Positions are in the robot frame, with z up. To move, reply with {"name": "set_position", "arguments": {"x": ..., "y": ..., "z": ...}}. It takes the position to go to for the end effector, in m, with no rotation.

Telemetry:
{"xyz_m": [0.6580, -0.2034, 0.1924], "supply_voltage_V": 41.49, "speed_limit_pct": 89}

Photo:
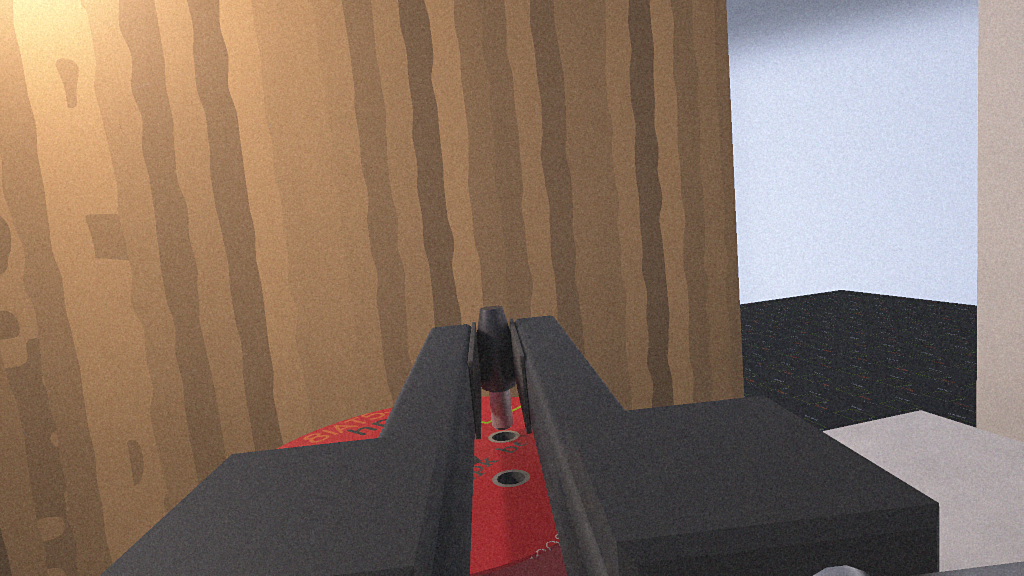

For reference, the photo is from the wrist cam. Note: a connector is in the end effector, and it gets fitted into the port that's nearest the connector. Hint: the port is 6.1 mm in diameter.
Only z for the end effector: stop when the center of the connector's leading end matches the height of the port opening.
{"name": "set_position", "arguments": {"x": 0.6580, "y": -0.2034, "z": 0.1899}}
